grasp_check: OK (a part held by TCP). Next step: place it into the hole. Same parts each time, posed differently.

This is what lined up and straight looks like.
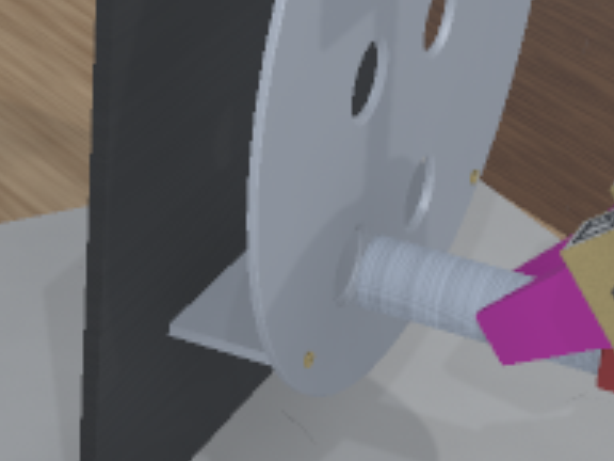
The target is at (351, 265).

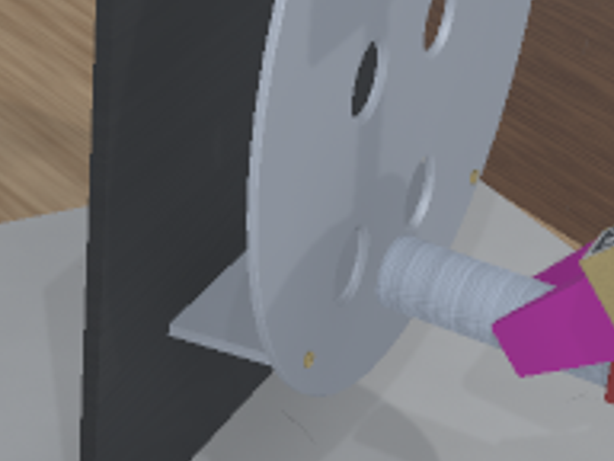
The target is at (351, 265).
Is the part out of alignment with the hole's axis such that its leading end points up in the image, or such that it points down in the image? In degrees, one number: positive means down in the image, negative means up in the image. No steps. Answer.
-4
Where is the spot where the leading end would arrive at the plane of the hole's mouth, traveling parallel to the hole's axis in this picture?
(350, 258)

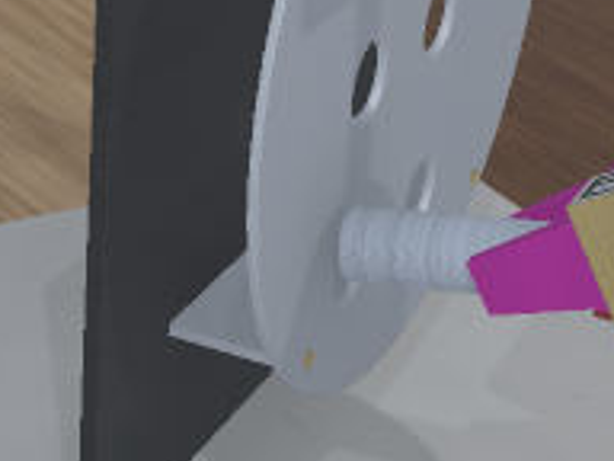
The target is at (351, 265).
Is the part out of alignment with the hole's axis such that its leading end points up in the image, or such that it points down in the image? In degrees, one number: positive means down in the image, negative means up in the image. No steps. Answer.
9
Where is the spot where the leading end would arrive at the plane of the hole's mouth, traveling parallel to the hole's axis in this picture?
(336, 238)
